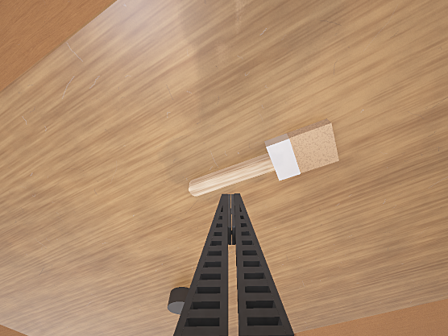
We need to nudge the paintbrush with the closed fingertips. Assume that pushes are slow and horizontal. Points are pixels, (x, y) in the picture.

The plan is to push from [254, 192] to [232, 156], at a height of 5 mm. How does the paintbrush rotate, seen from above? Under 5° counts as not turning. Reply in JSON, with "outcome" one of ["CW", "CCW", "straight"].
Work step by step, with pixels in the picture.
In the picture, it goes mostly up.
The center of mass is at [273, 161].
The push's line passes left of the center of mass.
Pushing up, left of the center of mass, turns it clockwise.
Answer: {"outcome": "CW"}
